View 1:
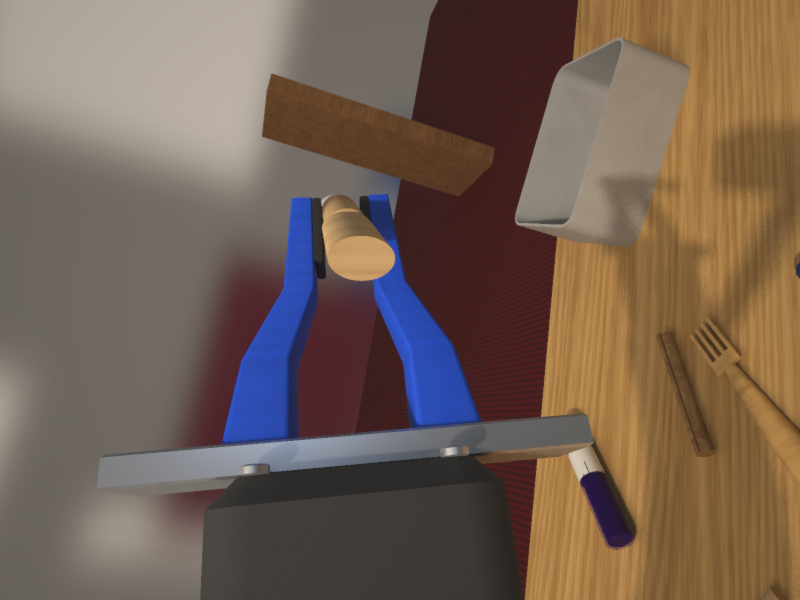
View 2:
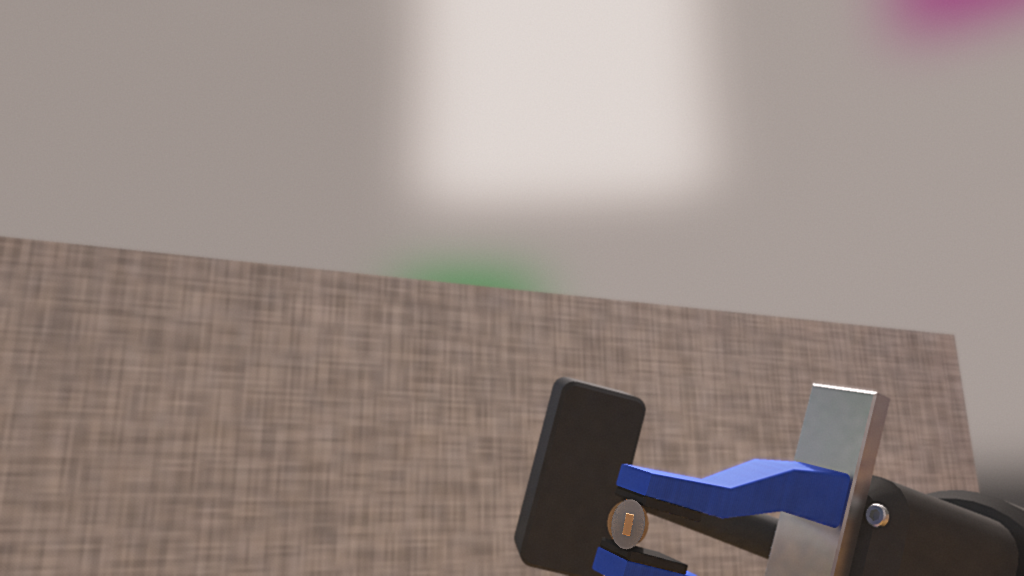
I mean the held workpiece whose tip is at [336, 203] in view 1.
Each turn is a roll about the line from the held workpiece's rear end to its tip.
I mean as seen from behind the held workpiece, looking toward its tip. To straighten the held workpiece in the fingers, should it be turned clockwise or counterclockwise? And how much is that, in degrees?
counterclockwise, 5°
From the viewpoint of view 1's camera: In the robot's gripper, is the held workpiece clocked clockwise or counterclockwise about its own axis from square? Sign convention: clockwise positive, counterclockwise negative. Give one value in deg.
5
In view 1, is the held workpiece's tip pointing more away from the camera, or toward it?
away
